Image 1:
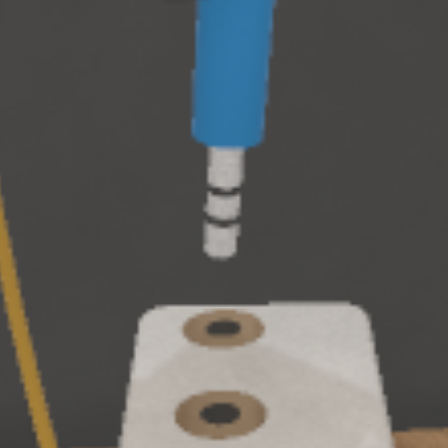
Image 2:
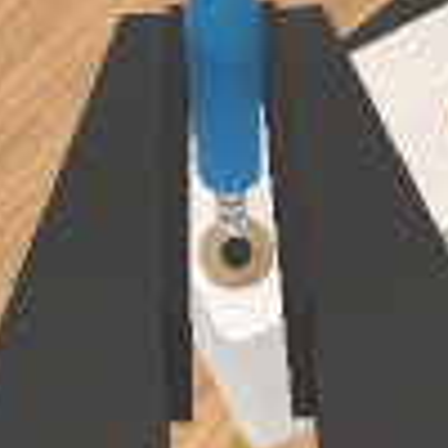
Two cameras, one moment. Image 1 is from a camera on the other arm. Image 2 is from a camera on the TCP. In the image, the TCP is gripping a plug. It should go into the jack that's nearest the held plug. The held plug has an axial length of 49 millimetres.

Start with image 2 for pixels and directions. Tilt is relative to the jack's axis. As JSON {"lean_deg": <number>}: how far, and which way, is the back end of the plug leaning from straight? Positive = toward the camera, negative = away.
{"lean_deg": -6}
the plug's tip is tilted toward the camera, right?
yes
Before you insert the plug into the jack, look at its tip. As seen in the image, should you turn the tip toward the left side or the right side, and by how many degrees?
The right side, 4 degrees
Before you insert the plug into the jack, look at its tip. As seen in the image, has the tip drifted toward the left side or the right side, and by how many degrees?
The left side, 4 degrees
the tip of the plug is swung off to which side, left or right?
left
